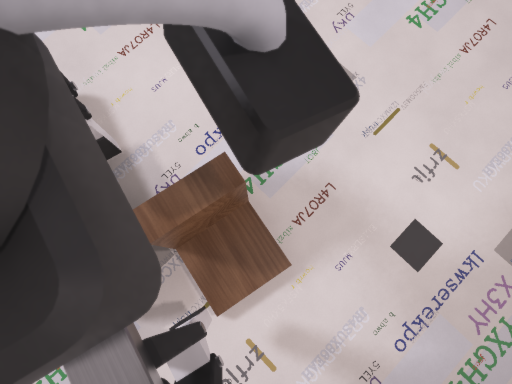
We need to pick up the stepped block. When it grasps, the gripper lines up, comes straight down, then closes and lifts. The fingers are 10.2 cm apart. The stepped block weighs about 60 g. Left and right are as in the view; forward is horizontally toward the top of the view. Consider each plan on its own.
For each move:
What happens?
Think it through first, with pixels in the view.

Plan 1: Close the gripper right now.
Open fingertips: [110, 158] and [192, 313]
Their height above the table: 4.1 cm
Way in: clear.
The fingers overlap it by 2.3 cm from their tips.
Width at the pads: 1.9 cm
Once gripped, the pads press on it head-on.
Weight: about 60 g
Center of mass: [209, 221], 2.9 cm horizontally from the middle of where it's gripped
The pads can hold that.
Answer: It's held firmly, and lifts cleanly.

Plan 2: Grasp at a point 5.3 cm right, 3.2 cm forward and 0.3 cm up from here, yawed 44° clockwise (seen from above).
Open fingertips: [221, 264] and [261, 98]
Their height above the table: 4.3 cm
Way in: clear.
The fingers overlap it by 2.1 cm from their tips.
They meet a corner or a slope.
That's too steep for friction to hold.
Answer: It slips out as the fingers close.

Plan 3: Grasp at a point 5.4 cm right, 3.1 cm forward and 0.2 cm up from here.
Open fingertips: [202, 108] and [291, 254]
Their height above the table: 4.3 cm
Way in: clear.
The fingers overlap it by 2.2 cm from their tips.
Width at the pads: 1.9 cm
Once gripped, the pads press on it head-on.
Weight: about 60 g
Center of mass: [209, 221], 2.9 cm horizontally from the middle of where it's gripped
The pads can hold that.
Answer: It's held firmly, and lifts cleanly.

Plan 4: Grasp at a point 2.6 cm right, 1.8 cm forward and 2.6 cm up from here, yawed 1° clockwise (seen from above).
Open fingertips: [141, 111] and [236, 282]
Their height above the table: 6.7 cm
Way in: clear.
Between the pads: nothing. They close 0.3 cm short of it.
Answer: The fingers miss it, and close on air.

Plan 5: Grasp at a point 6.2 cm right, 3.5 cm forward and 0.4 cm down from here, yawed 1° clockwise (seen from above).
Open fingertips: [217, 107] and [303, 249]
Their height above the table: 3.7 cm
Way in: clear.
Between the pads: nothing. They close 0.4 cm to the side of it.
Answer: The fingers miss it, and close on air.
